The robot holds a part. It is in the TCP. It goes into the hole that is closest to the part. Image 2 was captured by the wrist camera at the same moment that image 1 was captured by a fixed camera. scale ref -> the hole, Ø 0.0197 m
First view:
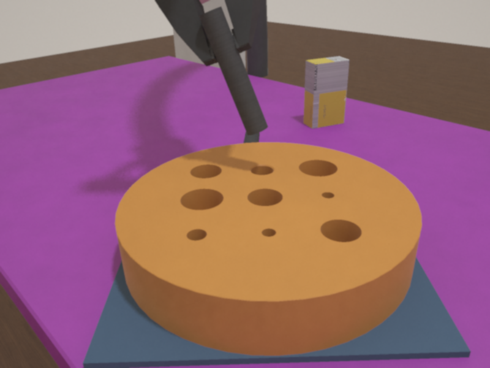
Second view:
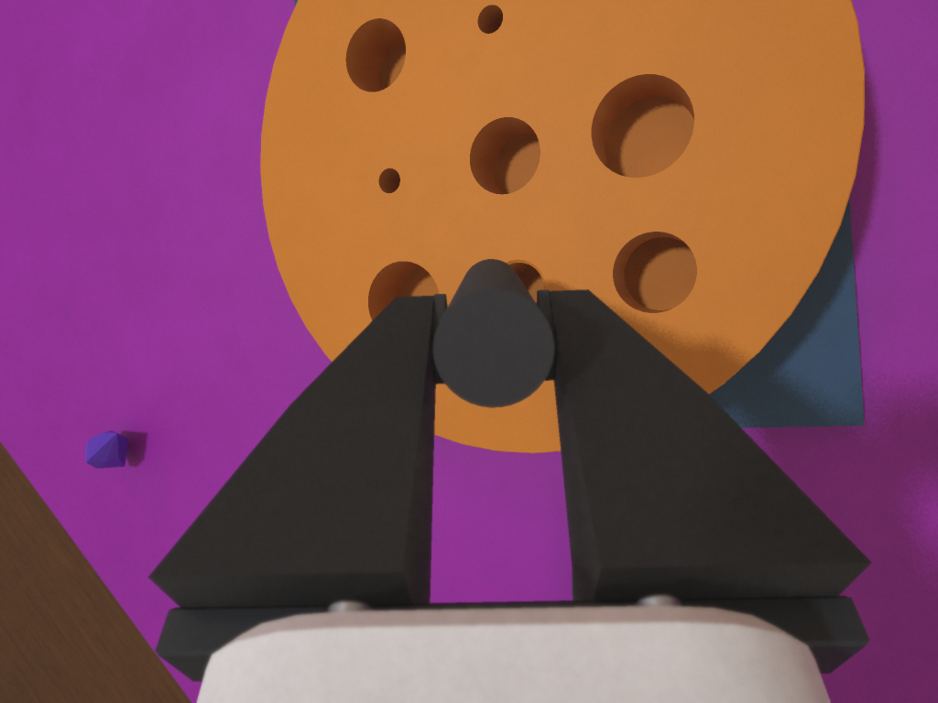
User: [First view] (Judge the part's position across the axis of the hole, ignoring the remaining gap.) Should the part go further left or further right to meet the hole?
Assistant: right
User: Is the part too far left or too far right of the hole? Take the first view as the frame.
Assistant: left
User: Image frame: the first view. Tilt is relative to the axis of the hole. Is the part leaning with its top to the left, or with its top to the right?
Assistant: Top to the left
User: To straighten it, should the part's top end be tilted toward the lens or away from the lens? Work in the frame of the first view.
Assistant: Toward the lens, 7.1 degrees.
